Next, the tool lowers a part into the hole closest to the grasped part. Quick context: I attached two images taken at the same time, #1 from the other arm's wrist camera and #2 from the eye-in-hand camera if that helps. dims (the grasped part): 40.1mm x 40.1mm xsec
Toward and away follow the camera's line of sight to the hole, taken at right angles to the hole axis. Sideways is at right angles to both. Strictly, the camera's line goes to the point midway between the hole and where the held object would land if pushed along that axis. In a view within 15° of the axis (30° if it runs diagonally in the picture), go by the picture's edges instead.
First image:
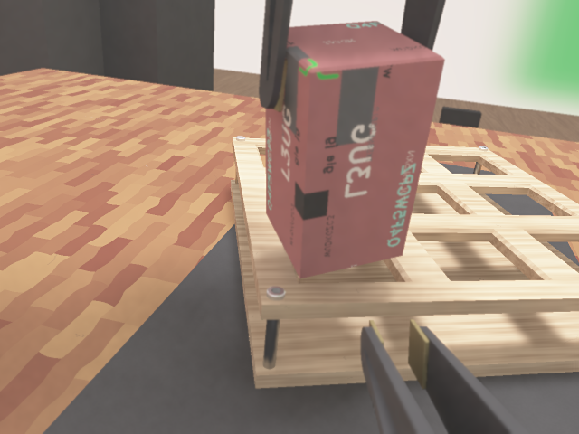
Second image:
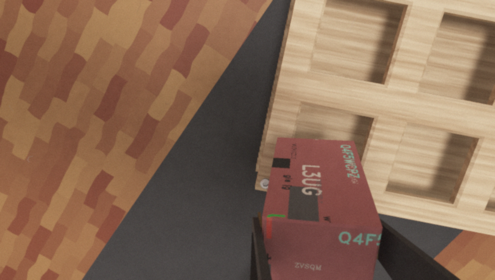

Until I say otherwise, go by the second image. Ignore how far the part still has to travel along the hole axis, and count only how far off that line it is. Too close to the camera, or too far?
Too far.
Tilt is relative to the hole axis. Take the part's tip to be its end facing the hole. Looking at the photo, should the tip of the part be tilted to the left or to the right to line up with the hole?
To the left.
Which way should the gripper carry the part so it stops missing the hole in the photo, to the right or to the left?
It should carry it to the right.
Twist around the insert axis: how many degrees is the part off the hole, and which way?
10.7°, counterclockwise
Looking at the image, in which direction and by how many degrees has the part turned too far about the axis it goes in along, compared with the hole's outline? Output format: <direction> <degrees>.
counterclockwise 10.7
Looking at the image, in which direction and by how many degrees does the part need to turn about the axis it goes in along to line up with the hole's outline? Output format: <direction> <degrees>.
clockwise 10.7
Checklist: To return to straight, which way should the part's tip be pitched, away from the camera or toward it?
The tip should be pitched 3.7° away from the camera.
